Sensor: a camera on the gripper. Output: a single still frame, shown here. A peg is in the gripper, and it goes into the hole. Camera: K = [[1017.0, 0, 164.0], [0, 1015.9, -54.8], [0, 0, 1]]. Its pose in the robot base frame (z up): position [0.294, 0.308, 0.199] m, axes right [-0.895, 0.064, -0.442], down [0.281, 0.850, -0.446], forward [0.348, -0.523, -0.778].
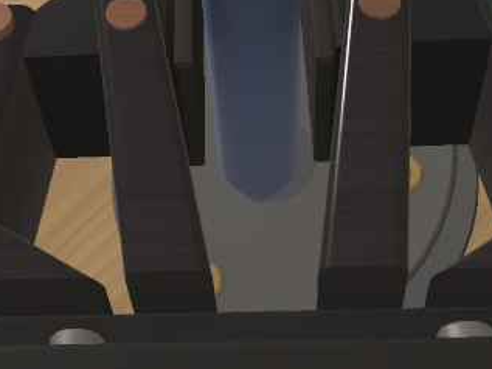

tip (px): [260, 183]
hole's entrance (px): [277, 161]
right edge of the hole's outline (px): [316, 155]
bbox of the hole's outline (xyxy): [240, 122, 316, 201]
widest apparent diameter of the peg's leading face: 43 px
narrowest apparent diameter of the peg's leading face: 38 px
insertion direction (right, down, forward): [0.44, 0.45, 0.78]
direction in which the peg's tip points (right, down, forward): [0.09, 0.68, 0.73]
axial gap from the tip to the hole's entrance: 8 mm
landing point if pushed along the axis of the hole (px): [276, 194]

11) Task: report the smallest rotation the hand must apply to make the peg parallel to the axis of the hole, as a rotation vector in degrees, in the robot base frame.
[-12, 21, 0]

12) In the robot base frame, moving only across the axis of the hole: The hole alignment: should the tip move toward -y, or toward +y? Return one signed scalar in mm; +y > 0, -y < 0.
-6

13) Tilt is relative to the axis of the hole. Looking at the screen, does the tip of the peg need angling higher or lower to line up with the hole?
Higher

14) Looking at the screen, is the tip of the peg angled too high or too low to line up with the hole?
Too low

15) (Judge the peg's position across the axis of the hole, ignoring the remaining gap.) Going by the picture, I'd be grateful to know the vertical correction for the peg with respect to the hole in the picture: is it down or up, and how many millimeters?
Up, 6 mm

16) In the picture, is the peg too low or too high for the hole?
It's too low in the picture.

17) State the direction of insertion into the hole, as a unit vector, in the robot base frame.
[0.00, 0.00, -1.00]

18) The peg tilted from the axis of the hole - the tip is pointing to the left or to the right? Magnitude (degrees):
left, 20.1°

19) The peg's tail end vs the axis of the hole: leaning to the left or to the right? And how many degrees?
right, 20.1°
